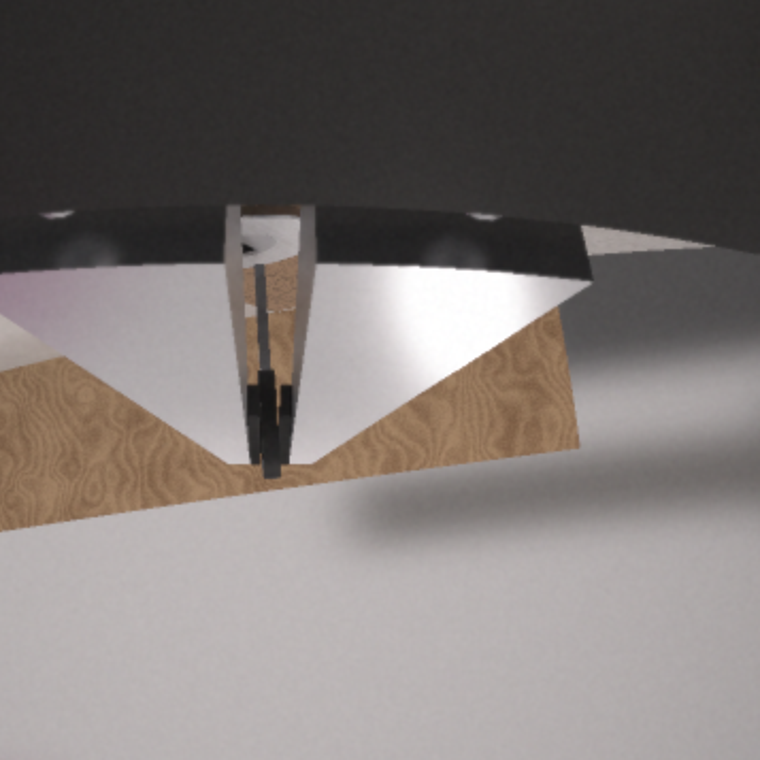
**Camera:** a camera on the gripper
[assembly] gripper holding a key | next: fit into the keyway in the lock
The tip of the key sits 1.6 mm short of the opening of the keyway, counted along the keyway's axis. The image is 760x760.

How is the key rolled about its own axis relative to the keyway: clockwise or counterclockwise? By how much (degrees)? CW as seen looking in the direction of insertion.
clockwise, 26.8°

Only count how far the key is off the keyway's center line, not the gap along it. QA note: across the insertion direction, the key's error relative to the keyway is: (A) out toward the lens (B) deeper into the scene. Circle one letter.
B

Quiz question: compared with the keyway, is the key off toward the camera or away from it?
Away from it

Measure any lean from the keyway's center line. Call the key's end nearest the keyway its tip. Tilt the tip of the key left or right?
Left

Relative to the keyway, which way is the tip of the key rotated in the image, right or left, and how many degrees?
Right, 5.3 degrees
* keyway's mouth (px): (240, 246)
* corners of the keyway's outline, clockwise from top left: (223, 244), (237, 240), (257, 249), (243, 253)
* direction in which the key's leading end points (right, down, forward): [-0.06, -0.99, -0.13]
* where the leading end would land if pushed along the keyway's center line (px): (257, 257)
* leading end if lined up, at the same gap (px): (242, 254)
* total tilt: 5.8°
